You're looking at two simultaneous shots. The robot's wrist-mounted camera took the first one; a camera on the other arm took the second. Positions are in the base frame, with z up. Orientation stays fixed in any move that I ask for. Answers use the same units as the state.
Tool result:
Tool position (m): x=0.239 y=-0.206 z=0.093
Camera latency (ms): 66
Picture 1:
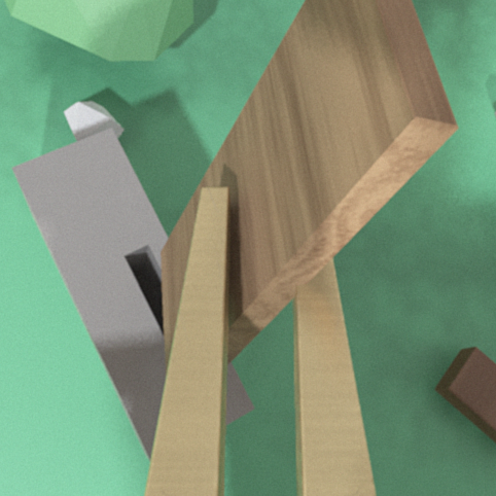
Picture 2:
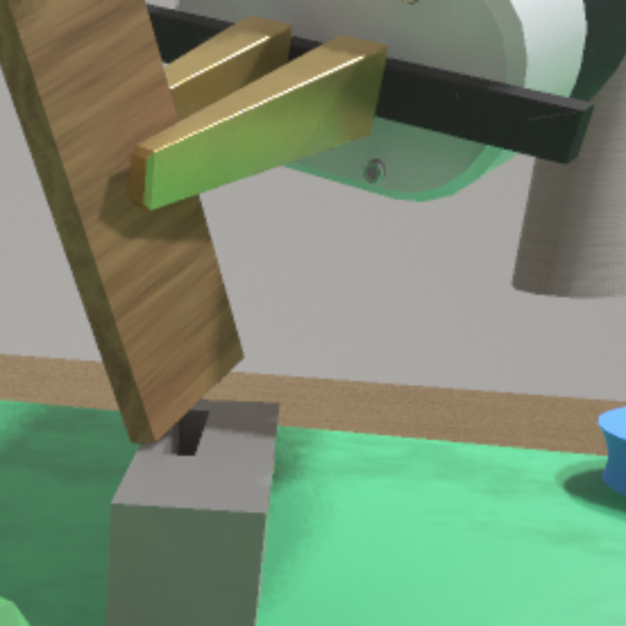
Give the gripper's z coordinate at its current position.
0.093 m
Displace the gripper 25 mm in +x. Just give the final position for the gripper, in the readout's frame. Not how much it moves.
x=0.264 y=-0.206 z=0.093
